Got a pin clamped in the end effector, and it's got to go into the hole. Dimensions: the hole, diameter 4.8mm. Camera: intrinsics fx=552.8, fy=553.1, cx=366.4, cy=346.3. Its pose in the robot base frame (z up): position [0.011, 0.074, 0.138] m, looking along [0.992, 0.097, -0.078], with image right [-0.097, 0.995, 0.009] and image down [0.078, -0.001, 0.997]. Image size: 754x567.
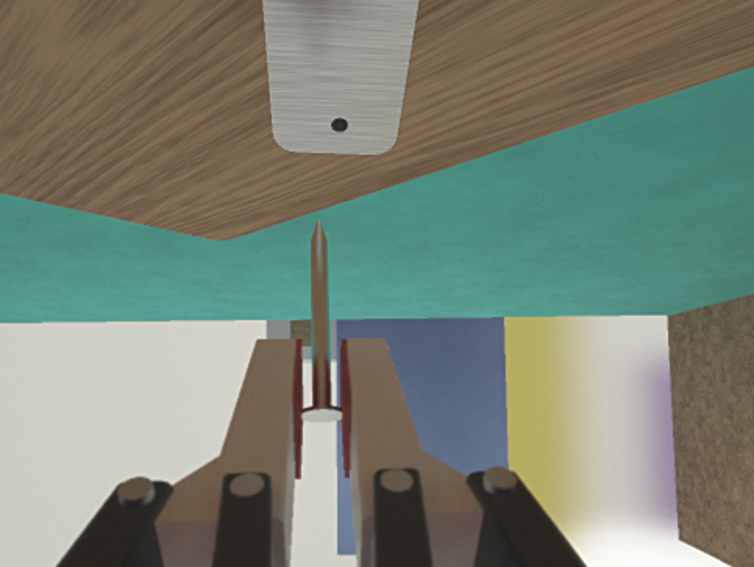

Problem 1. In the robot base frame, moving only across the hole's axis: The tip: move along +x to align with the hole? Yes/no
no
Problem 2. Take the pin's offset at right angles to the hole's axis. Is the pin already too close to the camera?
No
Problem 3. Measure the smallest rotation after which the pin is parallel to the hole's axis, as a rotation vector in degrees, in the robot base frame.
[0, -5, 0]
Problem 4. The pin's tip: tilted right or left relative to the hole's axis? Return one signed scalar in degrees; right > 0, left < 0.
0
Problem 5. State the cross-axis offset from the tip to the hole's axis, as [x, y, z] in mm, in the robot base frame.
[-2.2, 6.1, -1.0]
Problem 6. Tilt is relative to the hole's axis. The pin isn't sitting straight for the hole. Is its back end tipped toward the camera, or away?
Away
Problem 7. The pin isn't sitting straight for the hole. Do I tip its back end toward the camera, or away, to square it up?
Toward
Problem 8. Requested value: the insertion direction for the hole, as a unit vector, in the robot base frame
[0.42, 0.00, -0.91]
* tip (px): [318, 220]
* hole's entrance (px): [339, 125]
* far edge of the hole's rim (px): [339, 132]
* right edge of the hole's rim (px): [348, 125]
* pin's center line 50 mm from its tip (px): [322, 408]
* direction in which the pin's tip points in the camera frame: [-0.05, -0.91, 0.41]
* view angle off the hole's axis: 39 degrees
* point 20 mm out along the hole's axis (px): [341, 176]
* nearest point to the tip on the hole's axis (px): [342, 214]
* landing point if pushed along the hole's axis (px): [317, 131]
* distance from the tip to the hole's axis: 7 mm
